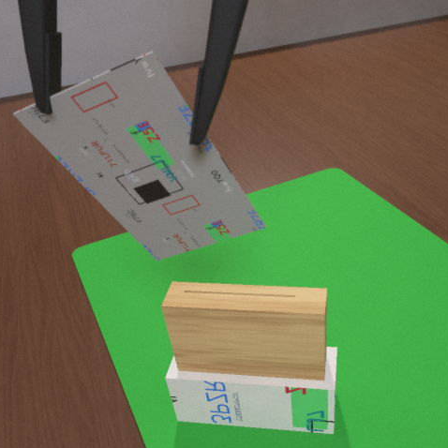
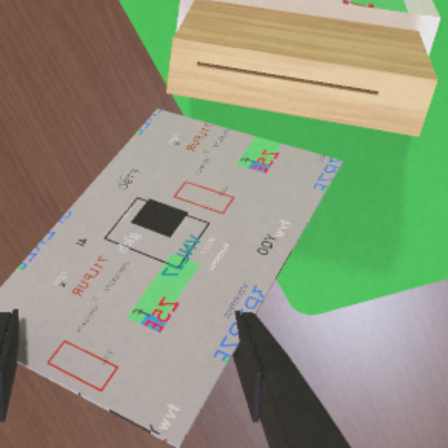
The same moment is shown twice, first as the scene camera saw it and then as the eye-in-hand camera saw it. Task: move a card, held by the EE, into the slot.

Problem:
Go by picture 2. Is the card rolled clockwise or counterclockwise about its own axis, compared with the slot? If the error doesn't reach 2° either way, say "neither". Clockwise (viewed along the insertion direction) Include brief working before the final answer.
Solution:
Across its tip, its midline runs from (162, 110) to (337, 160)
Matched to the slot, that would run from (161, 103) to (336, 167)
So it's rolled about 6° counterclockwise
Final answer: Counterclockwise

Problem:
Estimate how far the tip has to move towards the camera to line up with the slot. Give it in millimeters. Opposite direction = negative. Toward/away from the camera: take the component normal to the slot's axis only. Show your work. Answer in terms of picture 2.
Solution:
Picture 2: tip at (244, 133), slot at (285, 78)
Picture 1: tip at (209, 244), slot at (238, 293)
Let g be the gap along the axis, d the offset away from picture 2's camera, and s the offset to the right in picture 2
s ≈ -8.8 mm
In picture 2 it looks 15.7 mm out along the axis: 0.36 g + 0.93 d + 0.05 s = 15.7
In picture 1 it looks 23.1 mm out along the axis: 0.76 g - 0.63 d - 0.16 s = 23.1
Solving: g = 32.5 mm, d = 4.8 mm
Final answer: +4.8

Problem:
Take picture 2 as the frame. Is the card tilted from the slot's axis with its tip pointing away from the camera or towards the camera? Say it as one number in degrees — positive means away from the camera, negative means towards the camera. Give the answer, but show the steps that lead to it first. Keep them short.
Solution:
Tip at (244, 133)
50 mm back along its center line: (150, 261)
If it were straight, that would be at (222, 234)
The difference has a component of 51.2 px away from the camera
At about 3.72 px/mm, that's 51.2 / 3.72 = 13.8 mm
Its back end leans asin(13.8 / 50) = 16° that way, so its tip points towards the camera
Final answer: -16

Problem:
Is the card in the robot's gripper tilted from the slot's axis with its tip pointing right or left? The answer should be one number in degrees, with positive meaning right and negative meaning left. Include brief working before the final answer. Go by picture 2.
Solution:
Tip at (244, 133)
50 mm back along its center line: (150, 261)
If it were straight, that would be at (222, 234)
The difference has a component of 69.7 px left
At about 4.55 px/mm, that's 69.7 / 4.55 = 15.3 mm
Its back end leans asin(15.3 / 50) = 18° that way, so its tip points right
Final answer: +18
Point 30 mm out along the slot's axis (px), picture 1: (232, 243)
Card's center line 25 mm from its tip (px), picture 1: (180, 207)
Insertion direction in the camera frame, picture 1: [0.06, 0.77, 0.63]
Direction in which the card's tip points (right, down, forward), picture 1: [0.39, 0.54, 0.75]
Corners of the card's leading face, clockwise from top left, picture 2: (161, 109), (337, 158), (337, 161), (162, 112)
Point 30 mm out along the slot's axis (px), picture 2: (280, 118)
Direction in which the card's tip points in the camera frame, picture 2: [0.54, -0.62, 0.57]
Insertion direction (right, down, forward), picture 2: [0.25, -0.47, 0.84]
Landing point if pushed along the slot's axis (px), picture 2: (253, 89)
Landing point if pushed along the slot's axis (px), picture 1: (219, 300)

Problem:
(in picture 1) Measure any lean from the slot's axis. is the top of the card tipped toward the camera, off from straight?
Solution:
yes

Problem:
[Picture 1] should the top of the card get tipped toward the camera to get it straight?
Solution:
no
